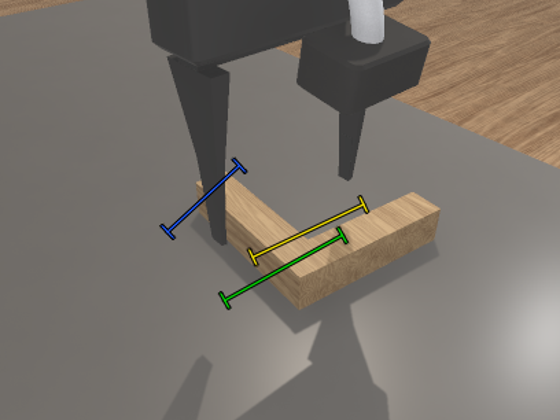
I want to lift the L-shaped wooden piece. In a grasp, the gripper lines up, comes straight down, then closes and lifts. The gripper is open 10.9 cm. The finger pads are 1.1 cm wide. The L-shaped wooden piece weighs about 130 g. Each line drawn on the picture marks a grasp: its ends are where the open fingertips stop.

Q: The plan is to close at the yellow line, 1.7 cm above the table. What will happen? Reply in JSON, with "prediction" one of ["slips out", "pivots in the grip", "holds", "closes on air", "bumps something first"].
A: {"prediction": "holds"}
